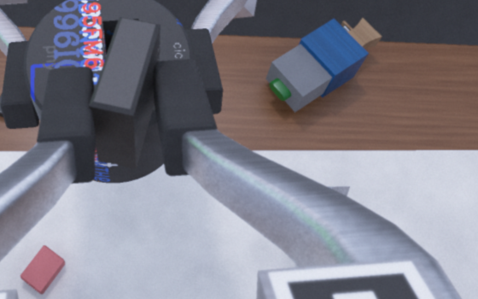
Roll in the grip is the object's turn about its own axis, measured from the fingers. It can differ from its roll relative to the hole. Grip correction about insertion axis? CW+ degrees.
-18.5°
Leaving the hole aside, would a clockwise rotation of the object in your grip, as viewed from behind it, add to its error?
Yes
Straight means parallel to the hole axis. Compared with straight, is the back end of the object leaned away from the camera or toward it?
Away from the camera
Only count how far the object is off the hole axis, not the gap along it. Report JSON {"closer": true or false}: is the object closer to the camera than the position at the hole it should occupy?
{"closer": true}
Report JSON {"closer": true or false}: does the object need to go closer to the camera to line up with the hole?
{"closer": false}
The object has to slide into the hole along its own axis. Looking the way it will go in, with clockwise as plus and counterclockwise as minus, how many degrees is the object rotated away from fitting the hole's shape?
+18.5°
